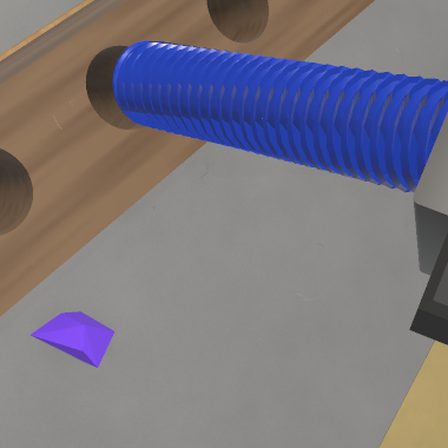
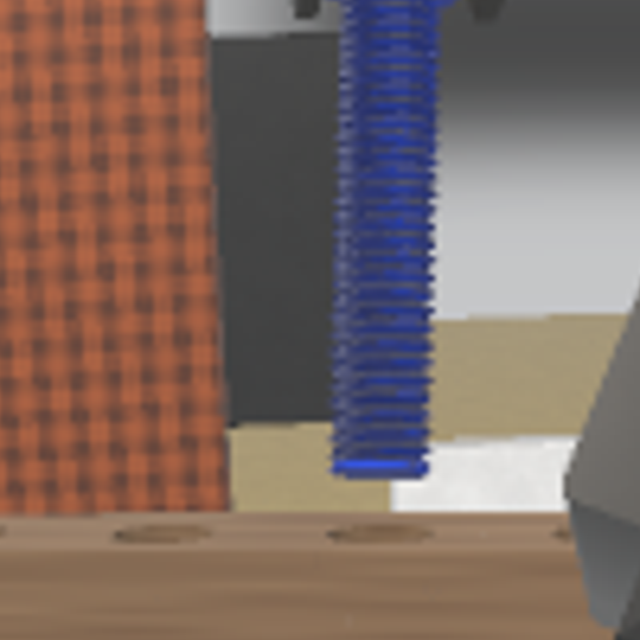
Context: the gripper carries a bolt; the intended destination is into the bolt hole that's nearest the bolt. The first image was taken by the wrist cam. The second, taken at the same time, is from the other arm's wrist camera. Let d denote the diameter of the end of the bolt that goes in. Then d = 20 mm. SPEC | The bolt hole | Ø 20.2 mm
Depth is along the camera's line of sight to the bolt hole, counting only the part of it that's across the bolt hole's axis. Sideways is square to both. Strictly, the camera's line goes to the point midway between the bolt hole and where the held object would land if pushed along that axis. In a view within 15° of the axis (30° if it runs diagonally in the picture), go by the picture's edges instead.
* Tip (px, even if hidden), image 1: (147, 83)
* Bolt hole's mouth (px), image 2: (381, 533)
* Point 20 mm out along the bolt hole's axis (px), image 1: (165, 78)
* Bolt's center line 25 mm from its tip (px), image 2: (382, 343)
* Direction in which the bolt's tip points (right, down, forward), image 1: [-0.76, -0.28, 0.59]
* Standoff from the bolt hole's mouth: 11.1 mm
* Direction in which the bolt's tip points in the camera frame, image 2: [-0.02, 1.00, -0.05]
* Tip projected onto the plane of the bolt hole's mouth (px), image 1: (125, 88)
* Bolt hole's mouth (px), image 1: (125, 88)
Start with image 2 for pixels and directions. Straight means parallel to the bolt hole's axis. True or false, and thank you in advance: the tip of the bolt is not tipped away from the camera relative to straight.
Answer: True
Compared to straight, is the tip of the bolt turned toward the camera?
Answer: Yes
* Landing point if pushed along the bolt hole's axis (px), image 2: (381, 533)
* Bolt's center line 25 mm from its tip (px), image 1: (216, 96)
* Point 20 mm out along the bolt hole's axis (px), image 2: (379, 427)
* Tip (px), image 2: (380, 475)
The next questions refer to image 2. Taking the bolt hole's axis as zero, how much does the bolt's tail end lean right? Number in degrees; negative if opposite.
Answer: +2
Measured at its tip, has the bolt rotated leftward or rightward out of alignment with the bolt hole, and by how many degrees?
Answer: Leftward, 2°
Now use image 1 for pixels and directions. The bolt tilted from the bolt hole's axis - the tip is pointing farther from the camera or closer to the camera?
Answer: Closer
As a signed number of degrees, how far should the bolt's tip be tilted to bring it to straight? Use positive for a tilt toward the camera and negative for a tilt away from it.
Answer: -5°
